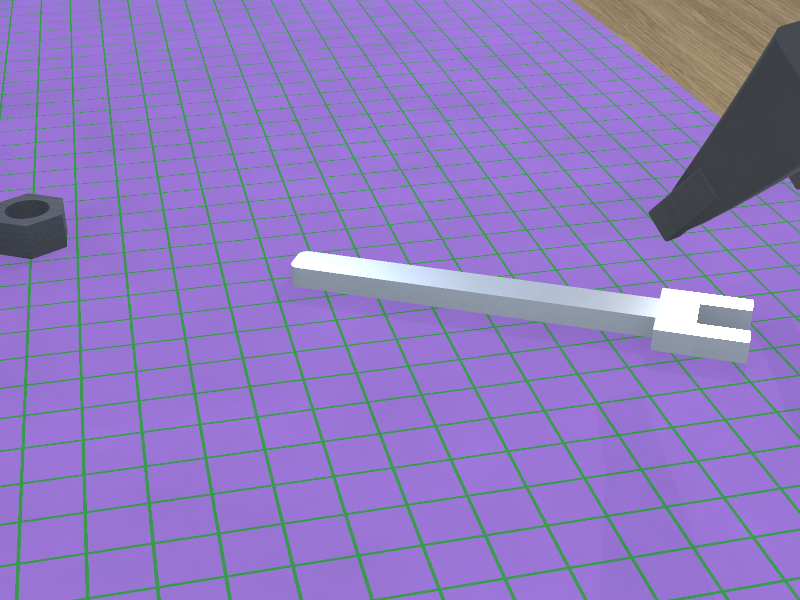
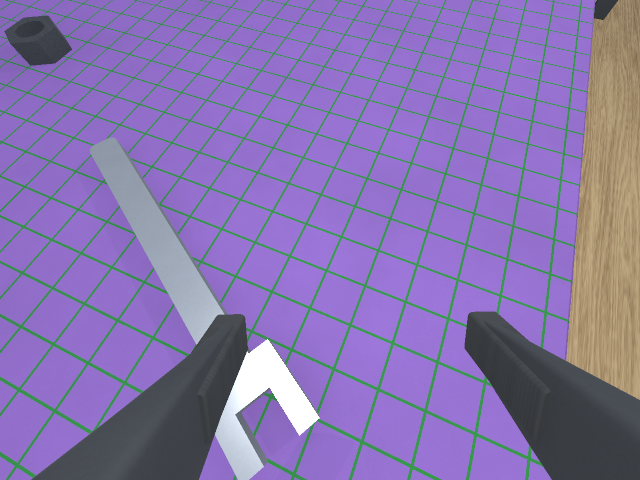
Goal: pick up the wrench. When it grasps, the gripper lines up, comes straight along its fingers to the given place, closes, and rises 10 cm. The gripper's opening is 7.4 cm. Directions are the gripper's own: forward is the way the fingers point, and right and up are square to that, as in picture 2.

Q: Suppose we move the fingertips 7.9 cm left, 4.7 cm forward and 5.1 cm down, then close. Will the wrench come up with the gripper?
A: No.

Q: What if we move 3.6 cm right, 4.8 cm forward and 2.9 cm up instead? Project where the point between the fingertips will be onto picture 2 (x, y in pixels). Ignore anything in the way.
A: [423, 219]

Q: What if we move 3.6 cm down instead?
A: [354, 419]
